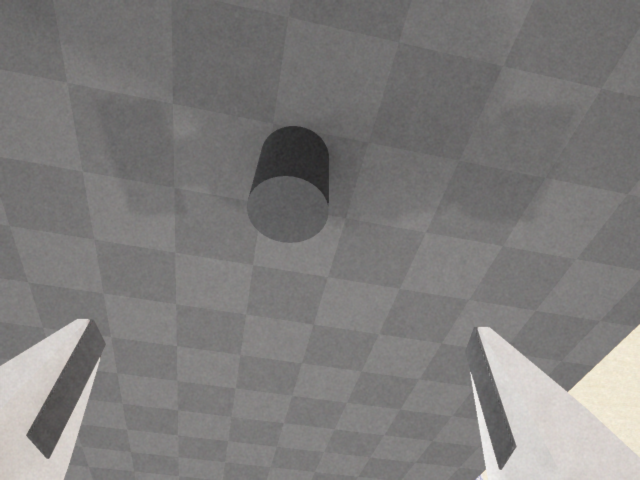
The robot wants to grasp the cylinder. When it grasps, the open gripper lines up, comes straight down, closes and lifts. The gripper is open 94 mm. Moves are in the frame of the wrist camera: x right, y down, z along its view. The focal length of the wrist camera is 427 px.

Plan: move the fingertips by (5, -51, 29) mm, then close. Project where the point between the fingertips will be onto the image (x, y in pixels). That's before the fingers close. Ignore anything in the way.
(305, 158)

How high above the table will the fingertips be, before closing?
6 mm

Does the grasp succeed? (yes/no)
yes

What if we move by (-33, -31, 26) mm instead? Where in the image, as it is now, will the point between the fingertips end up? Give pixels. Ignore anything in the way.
(187, 218)

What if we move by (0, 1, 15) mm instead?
(288, 326)

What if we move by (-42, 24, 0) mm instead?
(117, 429)

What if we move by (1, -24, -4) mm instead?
(287, 241)

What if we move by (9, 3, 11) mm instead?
(319, 336)

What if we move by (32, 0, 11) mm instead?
(401, 326)
